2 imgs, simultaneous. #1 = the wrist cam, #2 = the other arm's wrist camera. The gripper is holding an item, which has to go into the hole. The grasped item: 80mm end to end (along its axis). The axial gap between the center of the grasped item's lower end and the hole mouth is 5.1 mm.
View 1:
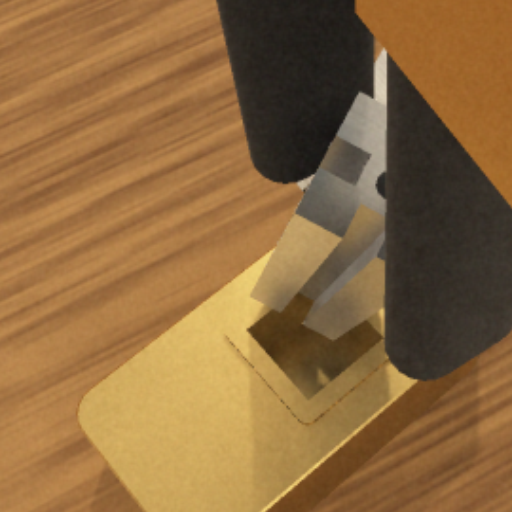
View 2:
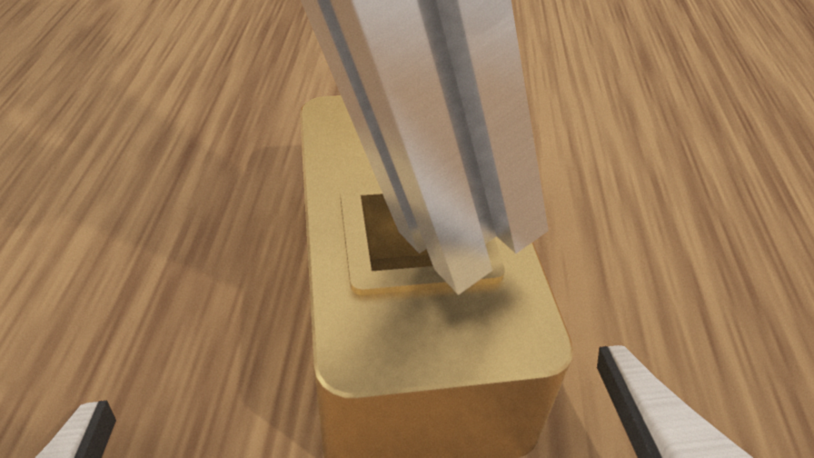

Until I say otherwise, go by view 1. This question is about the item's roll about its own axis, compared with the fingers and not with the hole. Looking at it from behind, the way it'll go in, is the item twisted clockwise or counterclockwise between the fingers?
counterclockwise

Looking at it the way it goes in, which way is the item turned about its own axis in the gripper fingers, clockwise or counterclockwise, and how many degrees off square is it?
32° counterclockwise

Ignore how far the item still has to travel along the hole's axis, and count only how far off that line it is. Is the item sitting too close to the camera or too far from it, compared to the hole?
Too far

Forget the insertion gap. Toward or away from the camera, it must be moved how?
Toward the camera

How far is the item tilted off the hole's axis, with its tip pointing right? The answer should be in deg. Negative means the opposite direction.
-9

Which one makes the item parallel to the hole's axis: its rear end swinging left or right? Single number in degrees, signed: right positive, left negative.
-9

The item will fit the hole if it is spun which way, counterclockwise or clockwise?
clockwise

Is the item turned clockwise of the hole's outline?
No.

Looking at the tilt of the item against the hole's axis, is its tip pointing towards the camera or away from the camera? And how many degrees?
16° away

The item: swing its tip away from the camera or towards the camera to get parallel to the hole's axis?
Towards

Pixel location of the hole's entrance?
(314, 333)

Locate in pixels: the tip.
(313, 277)

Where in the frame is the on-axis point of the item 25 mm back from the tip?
(330, 256)

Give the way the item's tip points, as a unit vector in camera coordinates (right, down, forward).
[-0.20, 0.19, 0.96]

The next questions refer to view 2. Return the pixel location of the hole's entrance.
(418, 227)

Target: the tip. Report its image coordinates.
(470, 231)

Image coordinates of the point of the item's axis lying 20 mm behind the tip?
(447, 152)

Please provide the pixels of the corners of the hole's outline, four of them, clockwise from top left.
(360, 195), (458, 188), (481, 262), (371, 271)

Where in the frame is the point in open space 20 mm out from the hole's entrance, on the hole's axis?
(424, 146)

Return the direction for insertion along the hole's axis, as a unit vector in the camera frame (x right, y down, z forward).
[-0.05, 0.70, 0.71]

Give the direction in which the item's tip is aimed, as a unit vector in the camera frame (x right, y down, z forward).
[0.26, 0.64, 0.72]

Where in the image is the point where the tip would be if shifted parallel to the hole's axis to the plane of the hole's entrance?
(467, 249)

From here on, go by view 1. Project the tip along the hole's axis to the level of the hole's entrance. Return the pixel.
(314, 286)

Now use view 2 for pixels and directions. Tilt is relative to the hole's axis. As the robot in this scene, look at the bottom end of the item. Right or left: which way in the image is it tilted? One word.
right

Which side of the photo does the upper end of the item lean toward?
The left.

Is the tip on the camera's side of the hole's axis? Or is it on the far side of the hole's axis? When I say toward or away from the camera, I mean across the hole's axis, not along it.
Camera's side

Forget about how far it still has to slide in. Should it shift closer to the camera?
No
